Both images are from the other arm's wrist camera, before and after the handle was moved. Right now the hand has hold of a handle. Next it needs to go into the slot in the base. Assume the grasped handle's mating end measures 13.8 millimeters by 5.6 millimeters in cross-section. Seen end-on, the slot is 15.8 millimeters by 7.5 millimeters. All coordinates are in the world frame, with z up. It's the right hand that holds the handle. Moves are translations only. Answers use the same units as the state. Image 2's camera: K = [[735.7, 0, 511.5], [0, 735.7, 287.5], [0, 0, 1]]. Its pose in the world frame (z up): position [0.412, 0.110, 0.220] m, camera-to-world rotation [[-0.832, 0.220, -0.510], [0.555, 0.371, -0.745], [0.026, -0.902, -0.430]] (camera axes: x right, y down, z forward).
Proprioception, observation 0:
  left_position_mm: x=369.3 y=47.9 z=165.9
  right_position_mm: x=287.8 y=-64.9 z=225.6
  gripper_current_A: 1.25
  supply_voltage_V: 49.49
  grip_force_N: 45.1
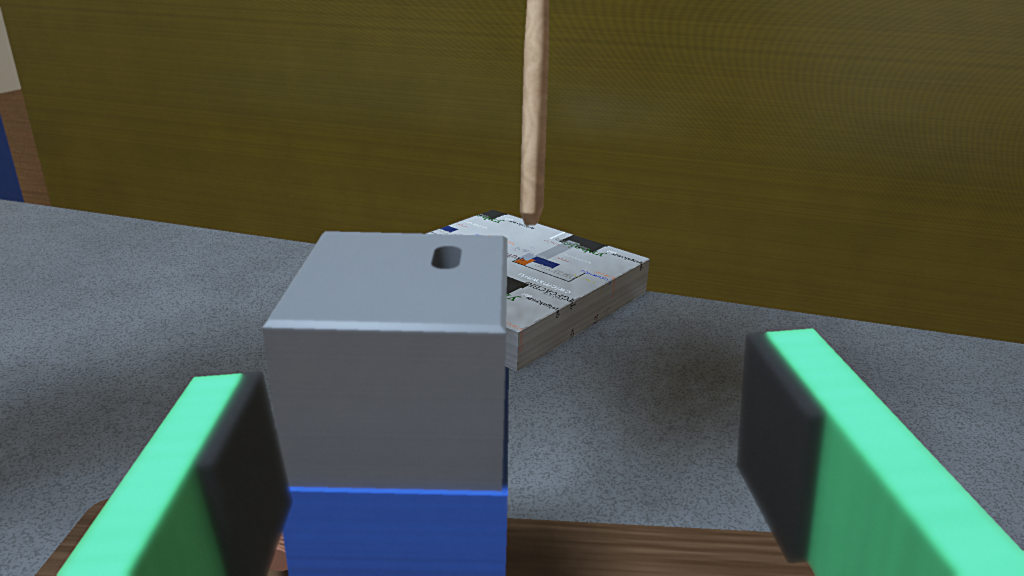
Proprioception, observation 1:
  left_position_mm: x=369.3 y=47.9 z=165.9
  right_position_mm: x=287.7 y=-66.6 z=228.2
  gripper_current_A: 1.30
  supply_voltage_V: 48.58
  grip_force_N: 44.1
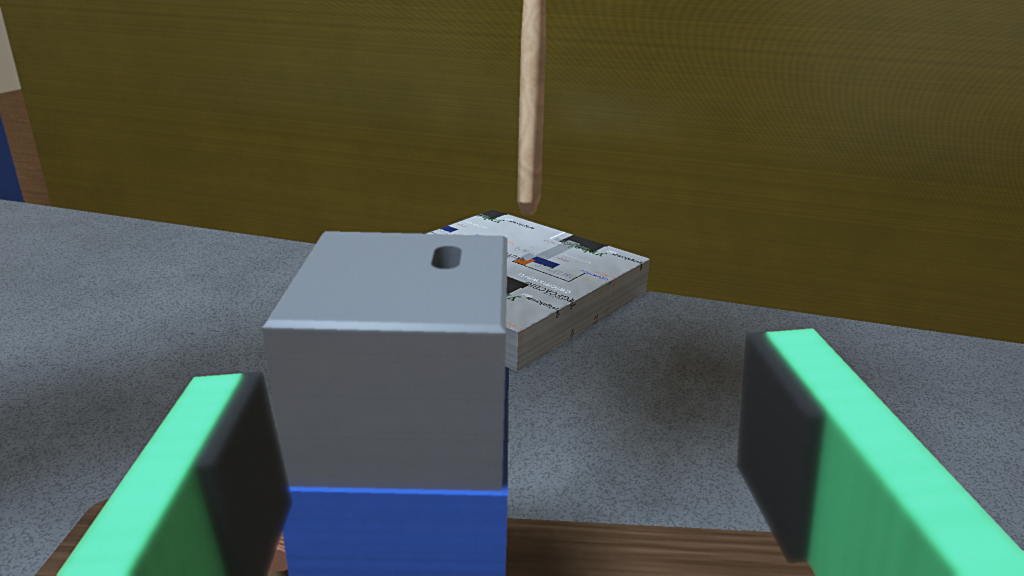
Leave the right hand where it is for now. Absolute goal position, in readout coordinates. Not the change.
x=287.7 y=-66.6 z=228.2
